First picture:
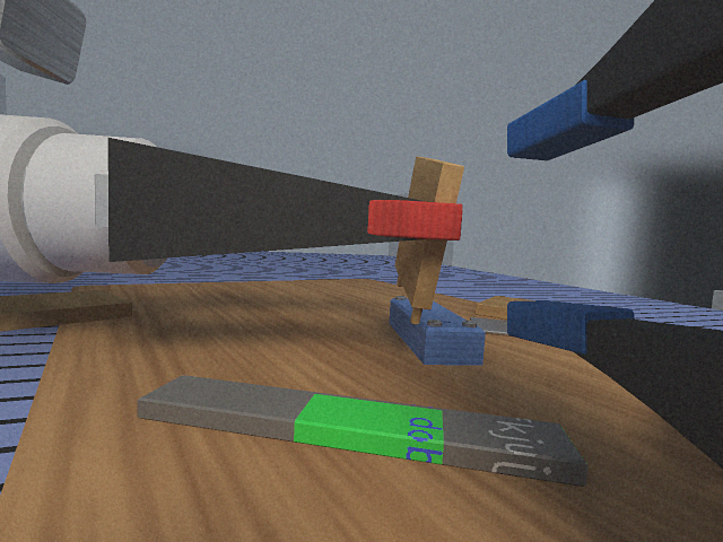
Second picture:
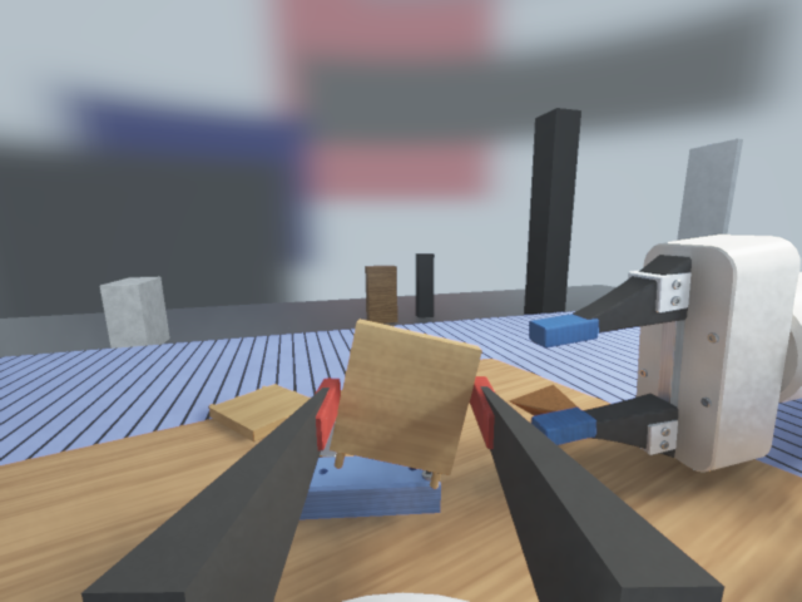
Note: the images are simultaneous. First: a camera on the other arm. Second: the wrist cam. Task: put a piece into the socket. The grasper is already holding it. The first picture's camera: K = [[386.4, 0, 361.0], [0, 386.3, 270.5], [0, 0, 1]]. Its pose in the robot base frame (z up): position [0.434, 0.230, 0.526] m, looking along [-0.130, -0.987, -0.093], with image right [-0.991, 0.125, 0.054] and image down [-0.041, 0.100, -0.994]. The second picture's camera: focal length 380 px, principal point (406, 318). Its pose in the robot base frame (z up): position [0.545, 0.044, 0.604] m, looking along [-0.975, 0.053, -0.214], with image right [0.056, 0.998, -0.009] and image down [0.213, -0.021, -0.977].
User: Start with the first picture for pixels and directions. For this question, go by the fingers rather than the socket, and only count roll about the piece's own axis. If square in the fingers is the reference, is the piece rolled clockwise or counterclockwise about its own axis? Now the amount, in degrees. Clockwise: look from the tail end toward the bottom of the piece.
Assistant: counterclockwise, 1°
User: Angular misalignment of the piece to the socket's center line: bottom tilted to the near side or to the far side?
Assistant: far side
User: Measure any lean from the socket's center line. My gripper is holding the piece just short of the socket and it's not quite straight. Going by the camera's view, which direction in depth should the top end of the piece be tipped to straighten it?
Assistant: Away from the camera
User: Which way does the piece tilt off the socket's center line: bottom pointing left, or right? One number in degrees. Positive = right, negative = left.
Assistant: -8
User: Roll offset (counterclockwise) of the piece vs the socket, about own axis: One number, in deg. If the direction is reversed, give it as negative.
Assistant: -3
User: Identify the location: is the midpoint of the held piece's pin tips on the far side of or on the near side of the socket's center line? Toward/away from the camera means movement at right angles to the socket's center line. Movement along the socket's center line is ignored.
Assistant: near side
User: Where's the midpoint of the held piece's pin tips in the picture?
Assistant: (406, 302)
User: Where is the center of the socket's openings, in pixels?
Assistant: (430, 312)
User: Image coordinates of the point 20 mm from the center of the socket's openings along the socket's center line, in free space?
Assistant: (433, 274)
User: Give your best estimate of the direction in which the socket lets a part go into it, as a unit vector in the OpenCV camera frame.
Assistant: [-0.05, 0.99, 0.09]
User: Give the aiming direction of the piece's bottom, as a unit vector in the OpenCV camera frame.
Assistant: [-0.16, 0.94, 0.31]
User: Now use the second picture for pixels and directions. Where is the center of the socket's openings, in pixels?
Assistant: (368, 469)
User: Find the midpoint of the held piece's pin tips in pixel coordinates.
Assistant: (385, 477)
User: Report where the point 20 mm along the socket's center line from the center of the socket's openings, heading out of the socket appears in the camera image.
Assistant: (366, 434)
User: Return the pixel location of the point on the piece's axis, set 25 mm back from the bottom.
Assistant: (397, 427)
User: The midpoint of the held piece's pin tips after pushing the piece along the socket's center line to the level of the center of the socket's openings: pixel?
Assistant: (386, 489)
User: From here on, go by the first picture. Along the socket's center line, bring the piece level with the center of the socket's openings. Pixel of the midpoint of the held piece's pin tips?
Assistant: (405, 314)
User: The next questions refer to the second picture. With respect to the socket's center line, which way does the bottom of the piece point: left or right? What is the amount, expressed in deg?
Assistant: left, 14°
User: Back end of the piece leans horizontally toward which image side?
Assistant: Right
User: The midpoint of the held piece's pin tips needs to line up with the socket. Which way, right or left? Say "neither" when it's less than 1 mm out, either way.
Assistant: left
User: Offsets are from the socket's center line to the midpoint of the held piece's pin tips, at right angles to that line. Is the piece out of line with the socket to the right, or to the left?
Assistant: right
